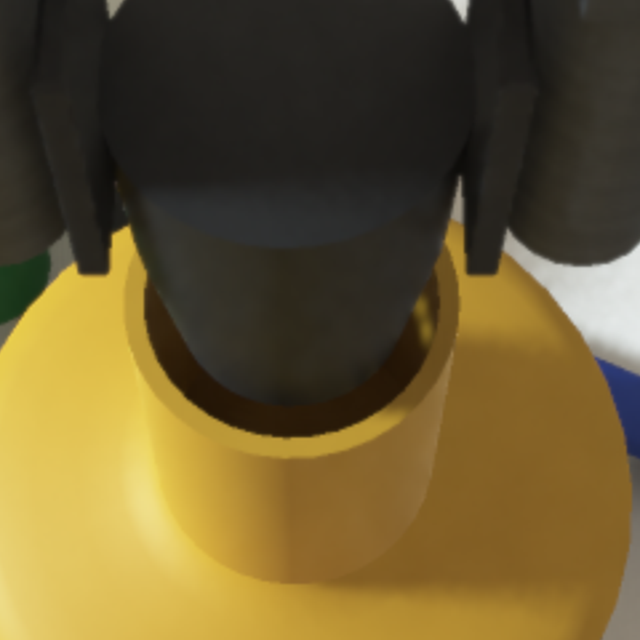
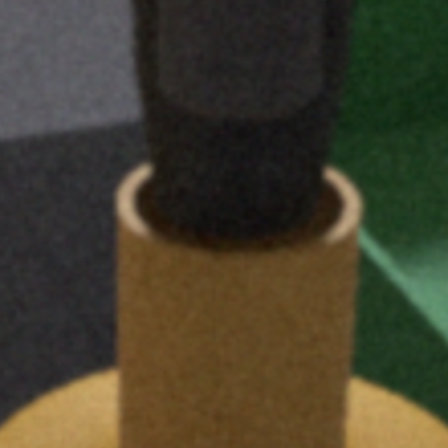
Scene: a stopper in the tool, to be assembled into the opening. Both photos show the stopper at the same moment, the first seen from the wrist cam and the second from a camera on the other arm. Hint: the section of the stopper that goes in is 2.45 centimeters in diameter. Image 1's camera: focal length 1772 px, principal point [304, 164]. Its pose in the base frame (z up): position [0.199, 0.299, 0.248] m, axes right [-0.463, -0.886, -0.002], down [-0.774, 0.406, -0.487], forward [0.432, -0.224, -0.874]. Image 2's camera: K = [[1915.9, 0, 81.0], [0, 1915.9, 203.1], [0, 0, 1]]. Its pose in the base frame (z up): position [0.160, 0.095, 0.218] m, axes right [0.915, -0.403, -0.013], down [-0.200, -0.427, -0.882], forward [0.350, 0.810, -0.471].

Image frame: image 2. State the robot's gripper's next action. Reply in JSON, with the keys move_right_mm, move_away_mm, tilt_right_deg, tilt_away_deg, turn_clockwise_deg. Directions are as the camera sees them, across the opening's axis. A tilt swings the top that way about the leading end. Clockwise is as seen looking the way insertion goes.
{"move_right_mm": 0.2, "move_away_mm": 0.0, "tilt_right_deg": 0, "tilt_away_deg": 0, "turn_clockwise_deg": 0}
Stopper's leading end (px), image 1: [291, 299]
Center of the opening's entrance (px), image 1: [291, 297]
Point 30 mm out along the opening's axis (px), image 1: [288, 118]
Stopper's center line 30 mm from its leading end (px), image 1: [287, 118]
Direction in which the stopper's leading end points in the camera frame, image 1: [0.00, 0.49, 0.87]
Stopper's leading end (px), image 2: [236, 199]
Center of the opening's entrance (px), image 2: [238, 200]
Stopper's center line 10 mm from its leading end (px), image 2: [239, 123]
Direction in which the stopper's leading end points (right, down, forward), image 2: [0.01, 0.88, 0.47]
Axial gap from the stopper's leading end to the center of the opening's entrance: 0.2 mm
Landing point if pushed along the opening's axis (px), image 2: [236, 200]
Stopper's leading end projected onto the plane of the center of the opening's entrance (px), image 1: [291, 299]
